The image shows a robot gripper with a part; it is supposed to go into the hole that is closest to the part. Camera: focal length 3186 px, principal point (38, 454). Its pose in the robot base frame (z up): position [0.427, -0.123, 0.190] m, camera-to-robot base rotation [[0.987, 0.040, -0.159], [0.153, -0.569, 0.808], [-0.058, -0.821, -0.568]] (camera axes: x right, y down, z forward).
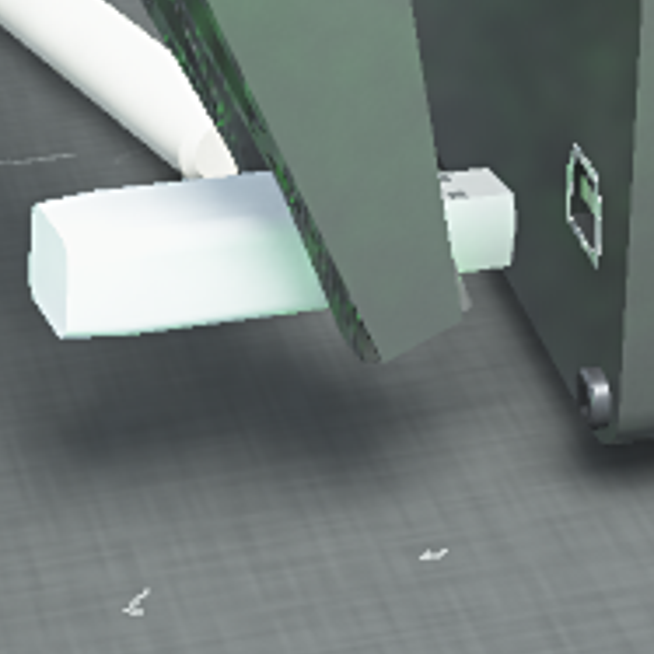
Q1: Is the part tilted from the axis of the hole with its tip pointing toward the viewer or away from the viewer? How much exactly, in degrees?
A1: away, 11 degrees
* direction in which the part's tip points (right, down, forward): [0.95, -0.14, 0.28]
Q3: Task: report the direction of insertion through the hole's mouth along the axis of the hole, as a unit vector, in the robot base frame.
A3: [0.95, 0.31, 0.00]
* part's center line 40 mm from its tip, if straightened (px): (96, 268)
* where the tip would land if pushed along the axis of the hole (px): (584, 202)
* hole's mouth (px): (584, 201)
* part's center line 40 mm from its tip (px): (112, 262)
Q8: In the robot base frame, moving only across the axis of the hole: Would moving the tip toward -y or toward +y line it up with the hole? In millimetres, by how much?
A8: 0 mm
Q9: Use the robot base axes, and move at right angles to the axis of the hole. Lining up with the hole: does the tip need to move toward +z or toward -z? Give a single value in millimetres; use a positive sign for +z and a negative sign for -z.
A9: 0
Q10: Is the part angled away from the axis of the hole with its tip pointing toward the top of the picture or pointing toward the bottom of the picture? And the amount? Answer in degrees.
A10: 0 degrees
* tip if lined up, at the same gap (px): (498, 213)
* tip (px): (498, 213)
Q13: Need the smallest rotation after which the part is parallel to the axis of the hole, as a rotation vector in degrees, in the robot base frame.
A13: [2, -6, -9]
